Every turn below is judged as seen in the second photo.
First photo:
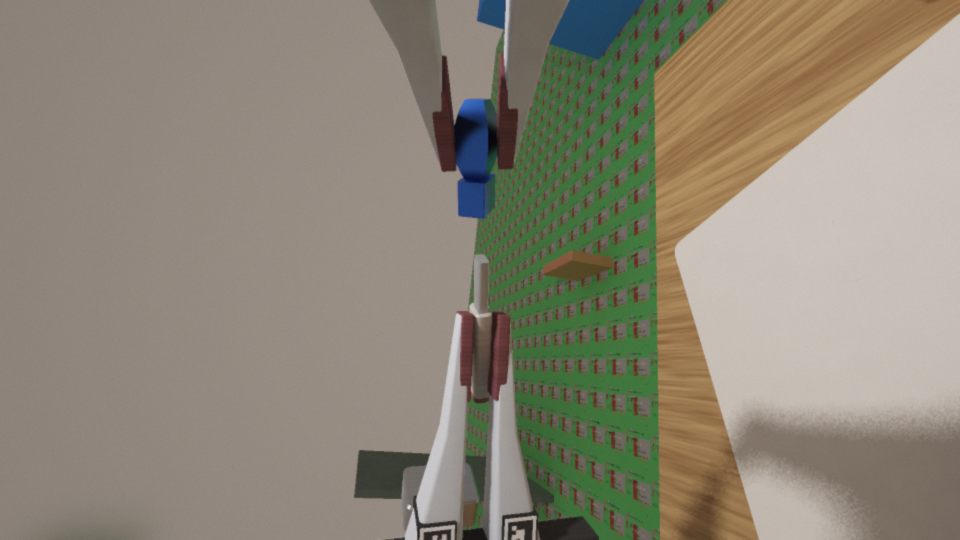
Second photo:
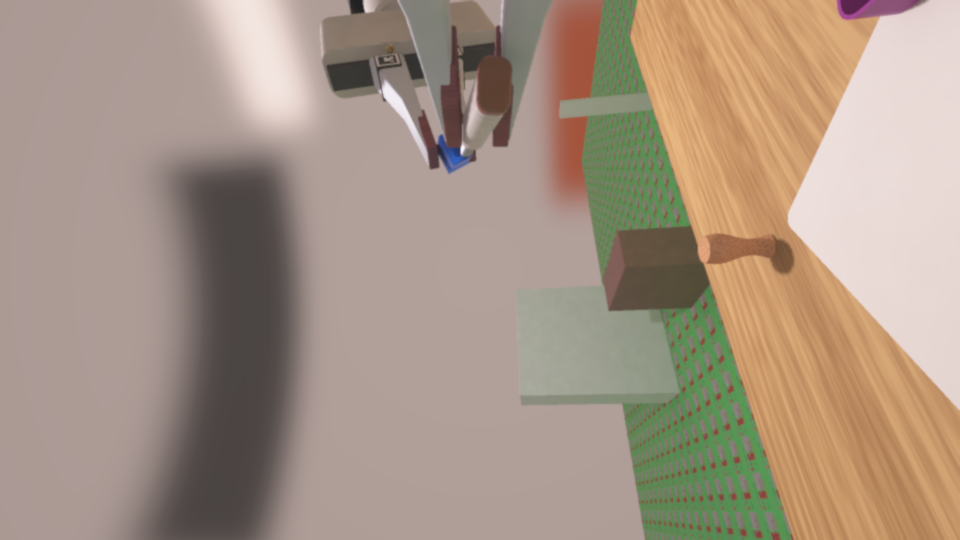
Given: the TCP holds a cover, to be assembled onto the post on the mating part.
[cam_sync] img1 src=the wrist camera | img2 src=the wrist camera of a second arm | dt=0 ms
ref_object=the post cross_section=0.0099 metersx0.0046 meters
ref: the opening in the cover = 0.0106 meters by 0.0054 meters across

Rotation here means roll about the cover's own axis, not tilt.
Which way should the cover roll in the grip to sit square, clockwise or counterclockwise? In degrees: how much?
17 degrees clockwise
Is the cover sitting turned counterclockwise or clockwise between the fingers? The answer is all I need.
Counterclockwise
